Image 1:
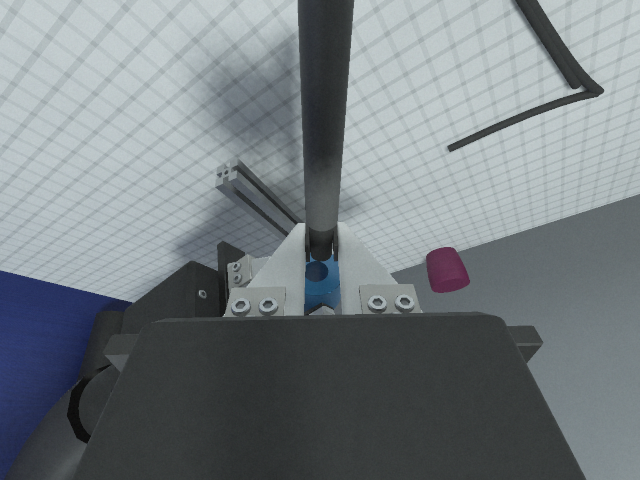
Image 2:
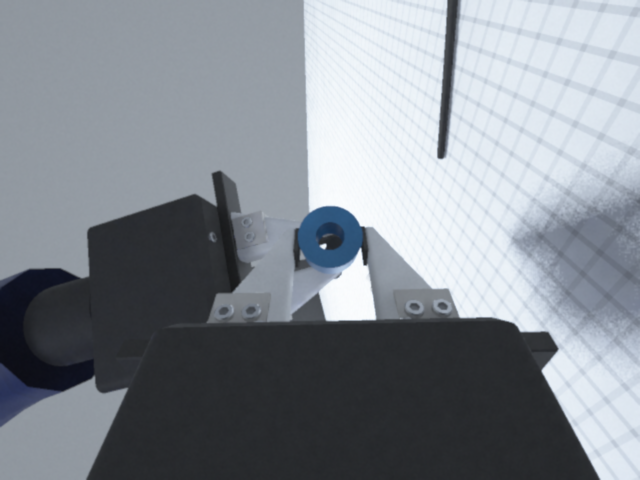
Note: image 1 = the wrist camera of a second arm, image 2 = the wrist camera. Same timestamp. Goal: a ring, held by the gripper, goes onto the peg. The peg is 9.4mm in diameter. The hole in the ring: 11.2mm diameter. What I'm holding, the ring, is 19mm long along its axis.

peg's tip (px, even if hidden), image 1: x=321, y=254
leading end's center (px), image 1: x=315, y=271
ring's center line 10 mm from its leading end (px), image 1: x=315, y=283
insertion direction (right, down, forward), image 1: [0.02, -0.64, -0.77]
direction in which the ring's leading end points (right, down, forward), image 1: [0.02, -0.64, -0.77]
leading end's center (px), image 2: x=330, y=245
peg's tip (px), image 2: x=335, y=243
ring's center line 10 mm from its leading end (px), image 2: x=330, y=240
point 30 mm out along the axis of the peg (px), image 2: x=336, y=226
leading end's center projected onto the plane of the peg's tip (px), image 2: x=330, y=249
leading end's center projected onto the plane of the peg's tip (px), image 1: x=315, y=260

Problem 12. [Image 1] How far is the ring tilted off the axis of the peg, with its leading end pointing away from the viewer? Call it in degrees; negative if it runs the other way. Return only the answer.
0

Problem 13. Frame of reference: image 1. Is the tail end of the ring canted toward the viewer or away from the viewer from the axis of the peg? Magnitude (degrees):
0°

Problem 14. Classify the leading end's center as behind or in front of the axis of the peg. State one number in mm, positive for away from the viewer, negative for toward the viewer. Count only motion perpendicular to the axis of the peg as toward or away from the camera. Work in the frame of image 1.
-3

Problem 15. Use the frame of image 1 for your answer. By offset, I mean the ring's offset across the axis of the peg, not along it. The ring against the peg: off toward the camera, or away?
toward the camera

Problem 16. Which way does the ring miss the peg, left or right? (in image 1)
left

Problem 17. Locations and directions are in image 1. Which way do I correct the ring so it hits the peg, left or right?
right
